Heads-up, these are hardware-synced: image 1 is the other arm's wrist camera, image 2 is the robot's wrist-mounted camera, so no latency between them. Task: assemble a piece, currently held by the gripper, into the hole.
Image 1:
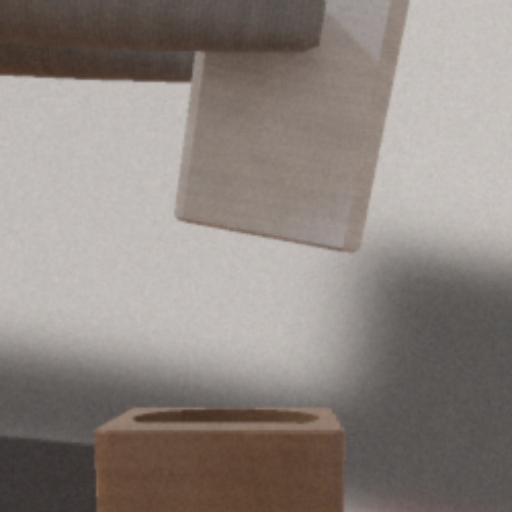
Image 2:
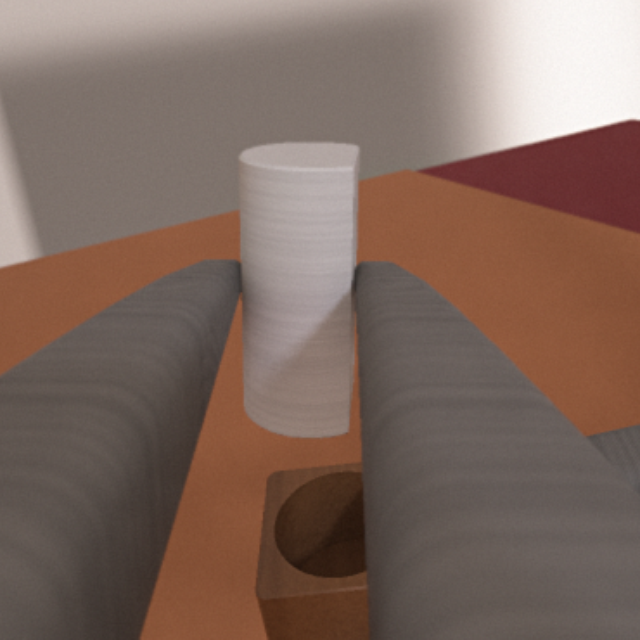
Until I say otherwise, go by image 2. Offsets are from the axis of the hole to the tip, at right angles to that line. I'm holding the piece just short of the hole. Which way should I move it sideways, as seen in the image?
Right.
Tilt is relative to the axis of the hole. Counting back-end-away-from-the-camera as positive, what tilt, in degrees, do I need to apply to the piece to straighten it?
-9 degrees
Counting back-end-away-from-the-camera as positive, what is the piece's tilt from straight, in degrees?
9 degrees
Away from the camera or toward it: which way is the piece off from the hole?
away
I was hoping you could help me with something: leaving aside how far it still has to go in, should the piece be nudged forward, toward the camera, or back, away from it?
forward
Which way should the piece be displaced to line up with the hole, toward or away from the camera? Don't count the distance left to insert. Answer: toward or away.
toward
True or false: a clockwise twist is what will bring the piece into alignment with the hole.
False
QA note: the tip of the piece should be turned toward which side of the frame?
Right
